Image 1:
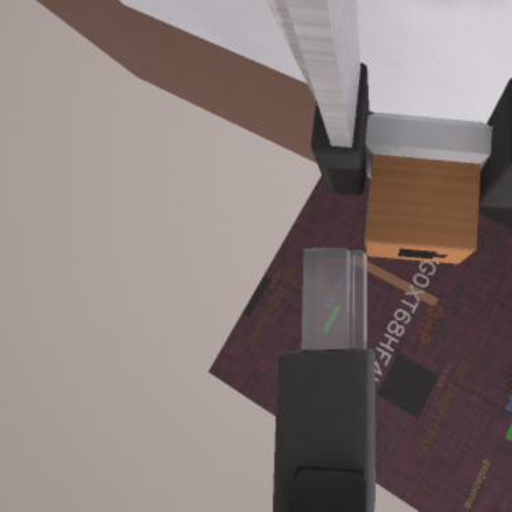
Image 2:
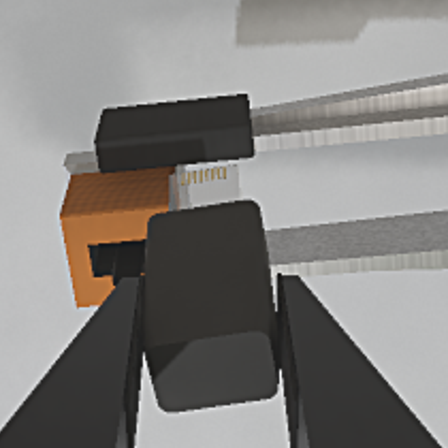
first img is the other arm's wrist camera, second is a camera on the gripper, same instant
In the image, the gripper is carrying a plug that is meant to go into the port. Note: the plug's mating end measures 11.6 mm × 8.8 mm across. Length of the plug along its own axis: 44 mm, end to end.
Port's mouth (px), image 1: (416, 254)
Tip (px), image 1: (330, 253)
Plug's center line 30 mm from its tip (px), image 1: (328, 455)
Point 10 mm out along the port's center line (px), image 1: (412, 307)
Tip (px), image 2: (207, 184)
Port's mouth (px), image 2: (123, 258)
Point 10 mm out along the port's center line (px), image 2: (118, 290)
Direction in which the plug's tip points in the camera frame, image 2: [-0.02, -0.44, 0.90]
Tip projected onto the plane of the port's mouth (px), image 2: (207, 176)
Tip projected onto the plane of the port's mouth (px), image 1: (333, 233)

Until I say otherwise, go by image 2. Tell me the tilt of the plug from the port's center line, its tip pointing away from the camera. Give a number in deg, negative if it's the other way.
-6

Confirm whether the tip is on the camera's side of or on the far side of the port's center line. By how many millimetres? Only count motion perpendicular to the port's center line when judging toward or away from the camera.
Camera's side, 17.7 mm

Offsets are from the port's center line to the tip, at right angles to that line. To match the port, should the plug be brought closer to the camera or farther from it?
Farther

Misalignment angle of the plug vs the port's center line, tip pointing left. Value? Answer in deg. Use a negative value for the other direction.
1

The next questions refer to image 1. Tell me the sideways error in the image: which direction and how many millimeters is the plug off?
Left, 14.9 mm
